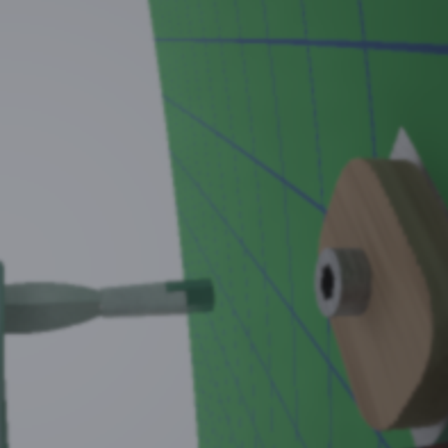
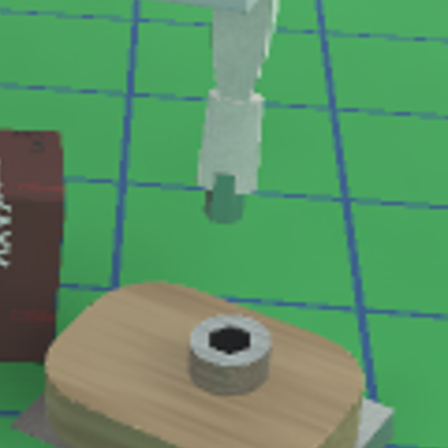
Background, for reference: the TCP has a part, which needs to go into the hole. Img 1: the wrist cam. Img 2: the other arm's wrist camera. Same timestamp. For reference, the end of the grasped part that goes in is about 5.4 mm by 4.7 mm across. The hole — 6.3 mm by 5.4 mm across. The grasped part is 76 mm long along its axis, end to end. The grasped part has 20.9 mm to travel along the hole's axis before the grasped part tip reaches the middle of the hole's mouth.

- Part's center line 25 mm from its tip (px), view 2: (241, 47)
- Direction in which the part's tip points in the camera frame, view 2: [0.02, 0.76, 0.65]

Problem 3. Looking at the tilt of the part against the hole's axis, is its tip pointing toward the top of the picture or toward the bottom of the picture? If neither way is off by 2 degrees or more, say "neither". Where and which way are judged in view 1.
Up

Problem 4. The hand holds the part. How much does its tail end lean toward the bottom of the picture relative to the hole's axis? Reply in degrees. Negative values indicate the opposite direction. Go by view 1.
3.6

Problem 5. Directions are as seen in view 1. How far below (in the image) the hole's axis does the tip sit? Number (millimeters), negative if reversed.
1.9

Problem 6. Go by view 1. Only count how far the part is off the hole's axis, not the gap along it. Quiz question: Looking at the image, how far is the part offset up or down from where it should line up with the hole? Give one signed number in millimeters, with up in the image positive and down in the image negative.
-1.9 mm
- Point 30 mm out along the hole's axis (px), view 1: (156, 283)
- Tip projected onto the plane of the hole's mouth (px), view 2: (218, 333)
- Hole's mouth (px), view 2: (230, 340)
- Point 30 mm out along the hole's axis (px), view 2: (237, 166)

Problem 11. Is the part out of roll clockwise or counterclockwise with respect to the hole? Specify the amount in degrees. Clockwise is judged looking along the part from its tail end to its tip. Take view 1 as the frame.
Counterclockwise, 18.8 degrees
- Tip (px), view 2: (223, 215)
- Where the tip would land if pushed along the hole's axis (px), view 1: (330, 293)
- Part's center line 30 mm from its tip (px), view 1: (28, 307)
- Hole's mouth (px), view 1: (327, 282)

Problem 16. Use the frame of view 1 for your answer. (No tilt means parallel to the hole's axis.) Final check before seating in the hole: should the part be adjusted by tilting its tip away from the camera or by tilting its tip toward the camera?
It should be adjusted by tilting its tip 4.9° away from the camera.

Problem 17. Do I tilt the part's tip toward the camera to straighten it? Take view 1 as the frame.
No.
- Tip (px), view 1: (212, 294)

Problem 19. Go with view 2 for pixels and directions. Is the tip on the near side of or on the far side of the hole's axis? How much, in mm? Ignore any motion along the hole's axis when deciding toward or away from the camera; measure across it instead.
Far side, 1.4 mm

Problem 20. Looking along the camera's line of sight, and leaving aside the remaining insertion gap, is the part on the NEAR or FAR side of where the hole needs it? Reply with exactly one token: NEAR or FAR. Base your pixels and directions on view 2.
FAR
